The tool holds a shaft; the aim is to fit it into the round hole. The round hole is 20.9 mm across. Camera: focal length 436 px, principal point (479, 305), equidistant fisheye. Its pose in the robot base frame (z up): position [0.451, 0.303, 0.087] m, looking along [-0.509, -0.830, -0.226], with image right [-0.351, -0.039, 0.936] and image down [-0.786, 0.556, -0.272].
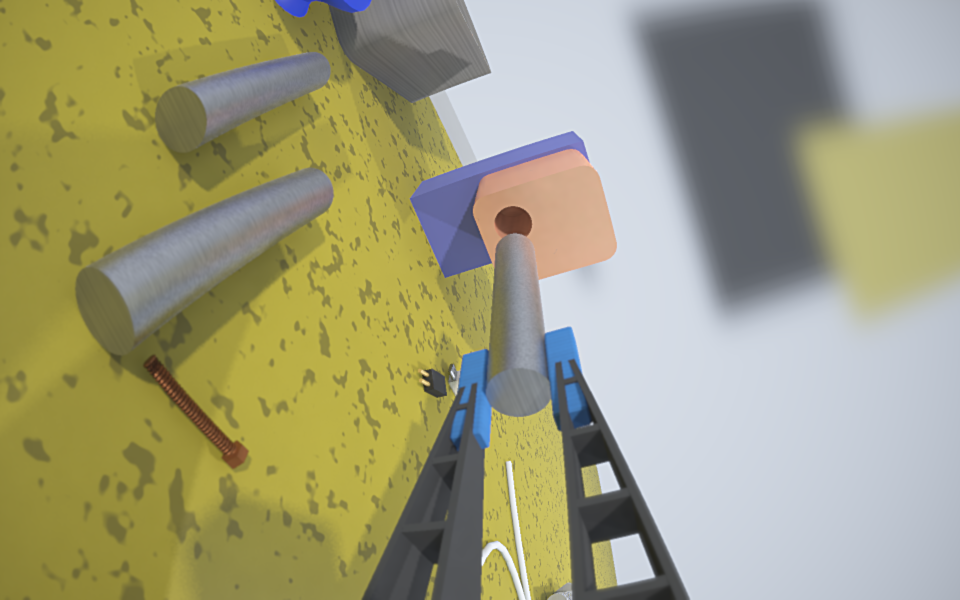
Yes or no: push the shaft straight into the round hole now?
Yes. It's lined up and straight, so push it straight in.
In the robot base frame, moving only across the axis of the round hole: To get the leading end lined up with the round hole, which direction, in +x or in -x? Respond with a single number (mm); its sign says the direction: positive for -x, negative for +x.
0.5
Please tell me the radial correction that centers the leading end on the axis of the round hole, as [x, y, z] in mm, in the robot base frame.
[-0.5, 0.0, -0.6]
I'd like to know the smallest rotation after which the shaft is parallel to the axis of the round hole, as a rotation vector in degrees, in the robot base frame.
[0, 0, 0]
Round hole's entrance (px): (513, 224)
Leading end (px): (515, 251)
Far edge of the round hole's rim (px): (513, 241)
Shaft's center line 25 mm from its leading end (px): (515, 276)
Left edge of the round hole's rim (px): (494, 224)
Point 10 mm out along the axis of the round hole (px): (513, 230)
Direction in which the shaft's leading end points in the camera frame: [0.06, -0.51, 0.86]
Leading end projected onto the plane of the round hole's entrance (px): (513, 222)
